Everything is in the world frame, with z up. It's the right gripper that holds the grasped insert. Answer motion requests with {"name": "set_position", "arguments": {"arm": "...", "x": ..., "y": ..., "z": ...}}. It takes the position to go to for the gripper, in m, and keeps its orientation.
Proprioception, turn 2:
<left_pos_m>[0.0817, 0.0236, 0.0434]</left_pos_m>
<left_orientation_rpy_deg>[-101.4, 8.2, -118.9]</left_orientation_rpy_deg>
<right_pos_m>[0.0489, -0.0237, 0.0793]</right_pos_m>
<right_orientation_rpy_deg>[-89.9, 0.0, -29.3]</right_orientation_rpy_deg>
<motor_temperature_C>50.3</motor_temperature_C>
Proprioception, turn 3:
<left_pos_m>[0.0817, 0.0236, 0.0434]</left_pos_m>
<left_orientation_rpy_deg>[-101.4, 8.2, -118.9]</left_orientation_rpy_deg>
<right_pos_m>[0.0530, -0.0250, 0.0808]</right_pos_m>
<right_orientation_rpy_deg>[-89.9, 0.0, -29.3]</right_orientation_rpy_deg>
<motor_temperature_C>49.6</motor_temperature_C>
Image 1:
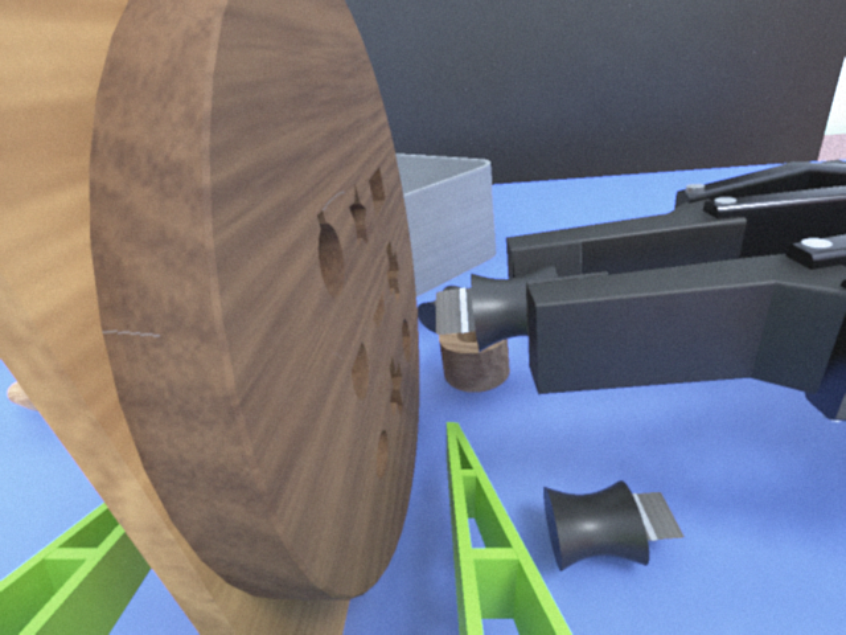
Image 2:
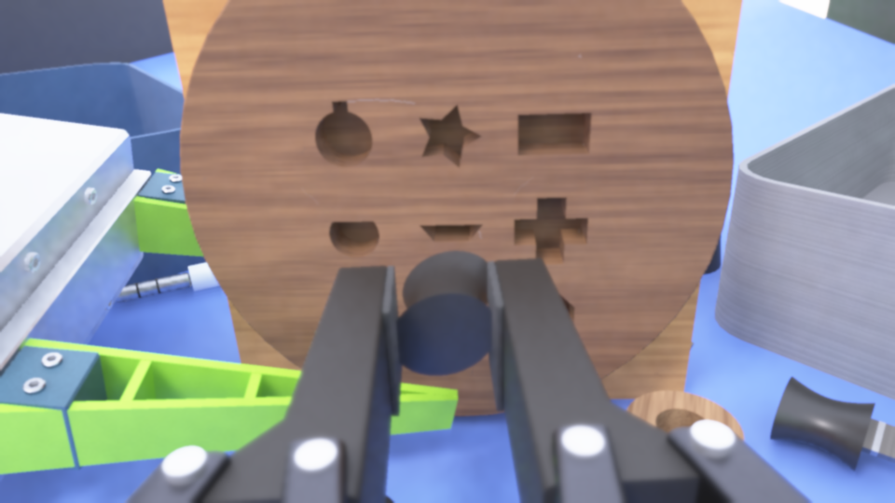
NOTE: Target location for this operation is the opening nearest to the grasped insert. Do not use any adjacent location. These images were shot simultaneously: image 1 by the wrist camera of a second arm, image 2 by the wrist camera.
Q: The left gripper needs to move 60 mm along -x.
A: {"name": "set_position", "arguments": {"arm": "left", "x": 0.0217, "y": 0.0236, "z": 0.0434}}
